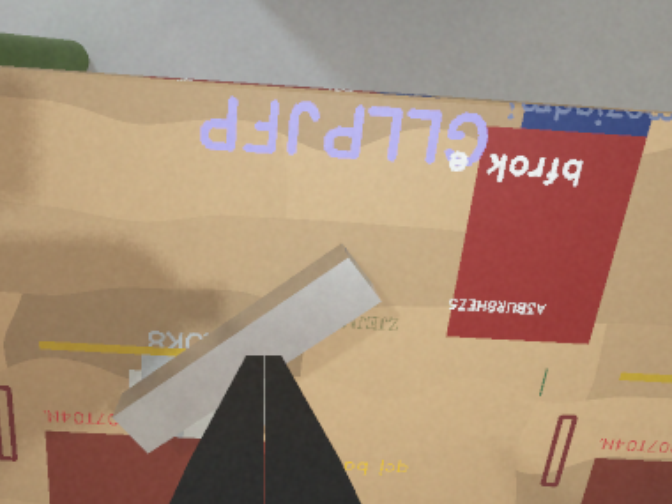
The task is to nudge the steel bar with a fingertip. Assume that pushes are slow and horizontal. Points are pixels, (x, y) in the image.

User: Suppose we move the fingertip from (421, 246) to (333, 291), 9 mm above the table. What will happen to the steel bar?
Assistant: It slides along with almost no turn.
